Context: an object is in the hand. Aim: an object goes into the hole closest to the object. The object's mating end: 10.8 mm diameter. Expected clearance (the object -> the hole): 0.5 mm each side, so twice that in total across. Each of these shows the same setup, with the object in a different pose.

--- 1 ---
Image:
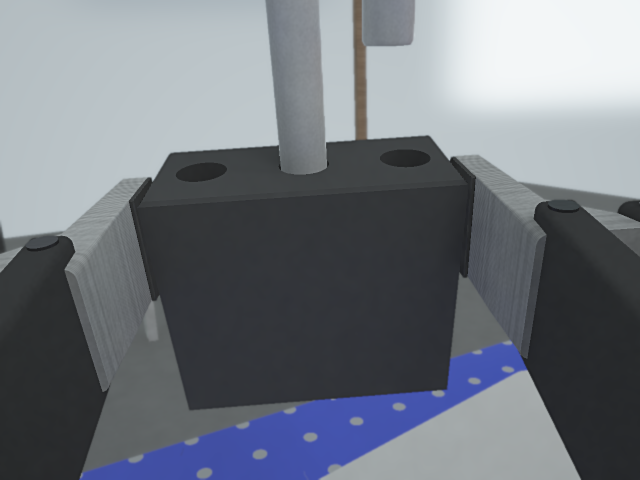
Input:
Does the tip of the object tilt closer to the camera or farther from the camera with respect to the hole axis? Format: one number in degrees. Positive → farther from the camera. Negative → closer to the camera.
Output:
-5.5

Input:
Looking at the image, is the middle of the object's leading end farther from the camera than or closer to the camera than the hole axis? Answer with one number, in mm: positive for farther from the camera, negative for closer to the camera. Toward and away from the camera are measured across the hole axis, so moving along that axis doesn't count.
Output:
-1.0

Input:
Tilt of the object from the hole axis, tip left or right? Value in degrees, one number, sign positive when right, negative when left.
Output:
-0.2

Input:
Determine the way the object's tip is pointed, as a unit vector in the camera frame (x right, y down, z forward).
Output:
[0.03, 0.91, 0.41]

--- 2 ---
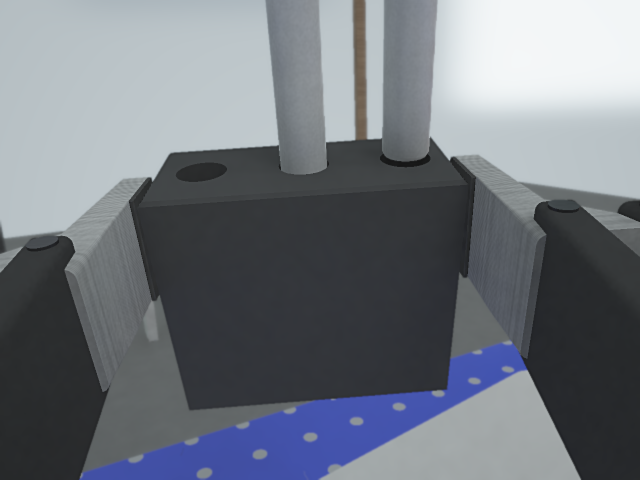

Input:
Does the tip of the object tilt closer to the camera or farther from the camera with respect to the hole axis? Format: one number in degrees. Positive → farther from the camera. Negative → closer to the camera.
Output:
0.0

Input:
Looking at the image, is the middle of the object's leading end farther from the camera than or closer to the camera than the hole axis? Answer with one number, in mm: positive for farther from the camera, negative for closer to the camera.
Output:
0.0

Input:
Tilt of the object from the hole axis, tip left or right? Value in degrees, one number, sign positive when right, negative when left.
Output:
0.0

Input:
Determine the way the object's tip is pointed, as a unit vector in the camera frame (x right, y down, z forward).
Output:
[0.05, 0.87, 0.50]

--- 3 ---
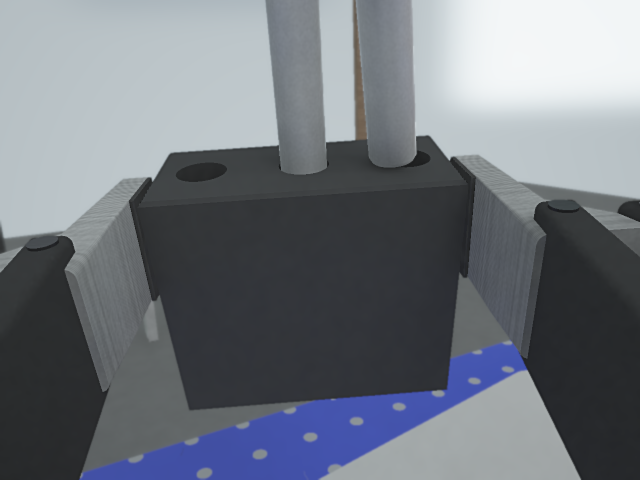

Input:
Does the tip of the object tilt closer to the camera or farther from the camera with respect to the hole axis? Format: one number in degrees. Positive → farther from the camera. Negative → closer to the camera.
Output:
4.6

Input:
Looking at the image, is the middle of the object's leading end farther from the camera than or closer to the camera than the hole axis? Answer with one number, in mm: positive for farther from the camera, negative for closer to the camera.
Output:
-3.2

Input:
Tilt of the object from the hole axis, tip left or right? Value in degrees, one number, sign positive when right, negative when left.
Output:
4.0

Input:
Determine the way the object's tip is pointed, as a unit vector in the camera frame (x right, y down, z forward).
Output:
[0.13, 0.82, 0.55]

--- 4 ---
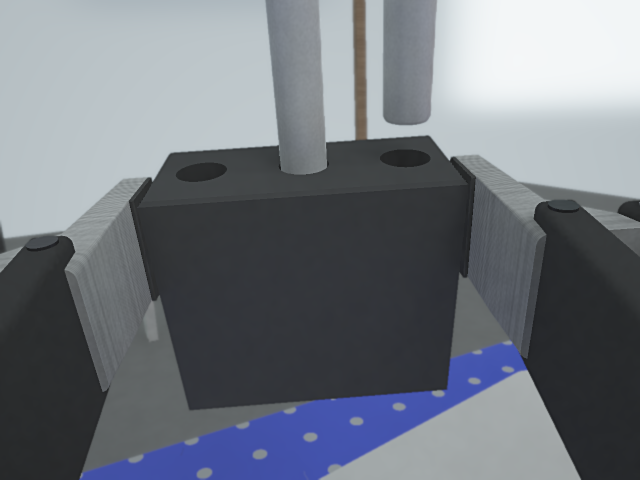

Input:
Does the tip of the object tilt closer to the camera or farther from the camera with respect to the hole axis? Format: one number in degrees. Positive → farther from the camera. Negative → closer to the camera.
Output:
0.0

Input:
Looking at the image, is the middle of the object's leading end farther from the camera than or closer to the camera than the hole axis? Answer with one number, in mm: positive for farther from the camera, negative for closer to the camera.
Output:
0.1

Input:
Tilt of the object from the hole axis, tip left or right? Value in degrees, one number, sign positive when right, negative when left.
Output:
0.2

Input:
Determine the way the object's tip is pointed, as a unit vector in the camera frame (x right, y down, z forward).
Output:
[0.05, 0.87, 0.49]

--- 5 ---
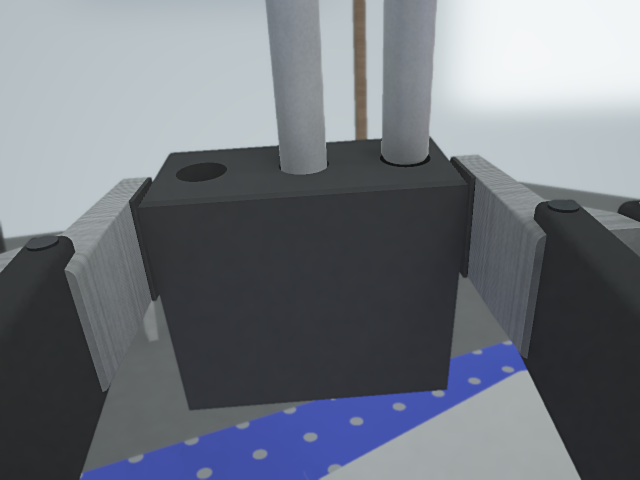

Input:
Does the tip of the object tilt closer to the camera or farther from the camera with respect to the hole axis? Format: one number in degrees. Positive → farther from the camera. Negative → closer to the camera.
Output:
0.0

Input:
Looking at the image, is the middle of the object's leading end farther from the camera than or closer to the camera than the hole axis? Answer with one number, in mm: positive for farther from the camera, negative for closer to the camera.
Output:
0.2

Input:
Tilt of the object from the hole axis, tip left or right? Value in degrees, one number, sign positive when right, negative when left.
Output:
0.0

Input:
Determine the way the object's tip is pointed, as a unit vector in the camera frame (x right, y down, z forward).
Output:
[0.05, 0.87, 0.50]

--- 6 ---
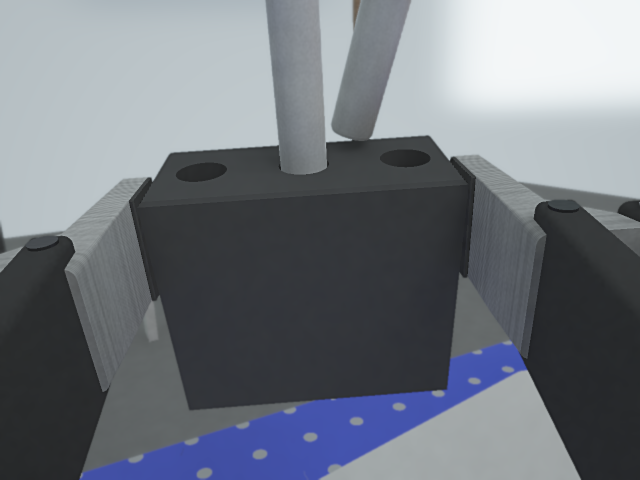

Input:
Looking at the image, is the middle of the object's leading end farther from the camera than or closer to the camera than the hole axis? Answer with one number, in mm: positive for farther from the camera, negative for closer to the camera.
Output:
9.1

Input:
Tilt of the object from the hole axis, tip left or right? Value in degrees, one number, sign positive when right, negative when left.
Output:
-15.7

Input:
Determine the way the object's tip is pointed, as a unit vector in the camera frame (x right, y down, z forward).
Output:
[-0.22, 0.84, 0.50]

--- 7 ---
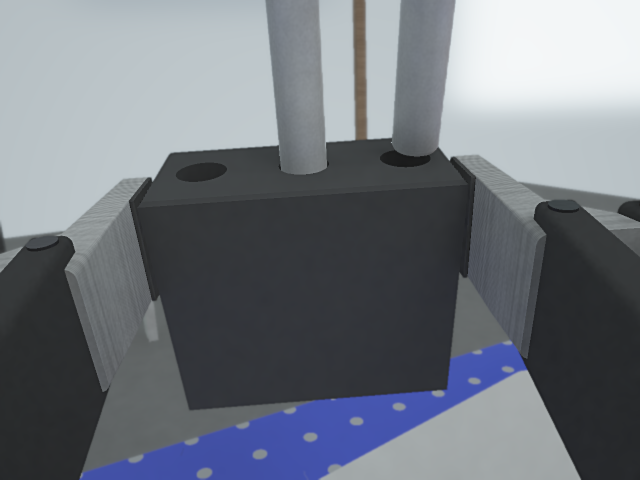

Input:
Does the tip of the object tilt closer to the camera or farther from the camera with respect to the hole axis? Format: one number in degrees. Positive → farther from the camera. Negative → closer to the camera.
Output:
5.5

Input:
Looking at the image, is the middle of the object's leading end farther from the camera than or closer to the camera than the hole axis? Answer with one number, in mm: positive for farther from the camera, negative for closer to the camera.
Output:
1.2

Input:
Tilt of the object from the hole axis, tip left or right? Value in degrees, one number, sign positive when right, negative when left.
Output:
-2.3

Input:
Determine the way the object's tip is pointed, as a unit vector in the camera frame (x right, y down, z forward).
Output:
[0.03, 0.81, 0.58]

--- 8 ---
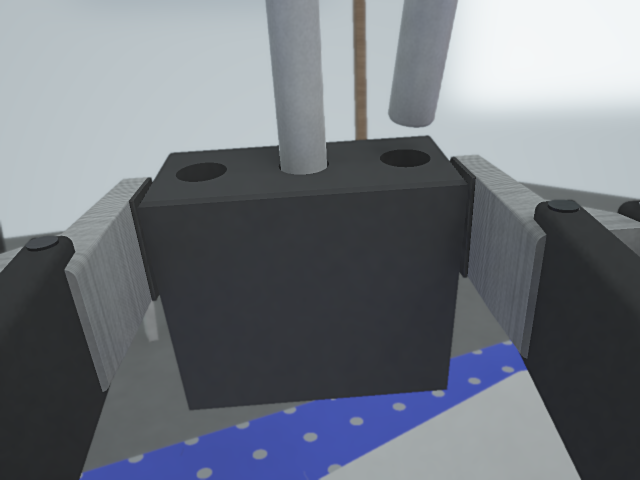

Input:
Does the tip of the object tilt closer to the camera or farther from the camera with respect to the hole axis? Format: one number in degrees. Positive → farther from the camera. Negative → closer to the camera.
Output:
4.3

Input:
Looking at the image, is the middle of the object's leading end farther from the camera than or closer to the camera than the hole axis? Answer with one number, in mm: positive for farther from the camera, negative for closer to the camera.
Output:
2.6

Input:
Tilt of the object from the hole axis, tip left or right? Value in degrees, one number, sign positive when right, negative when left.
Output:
-7.1

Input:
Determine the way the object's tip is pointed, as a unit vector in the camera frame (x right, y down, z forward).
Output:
[-0.06, 0.82, 0.57]
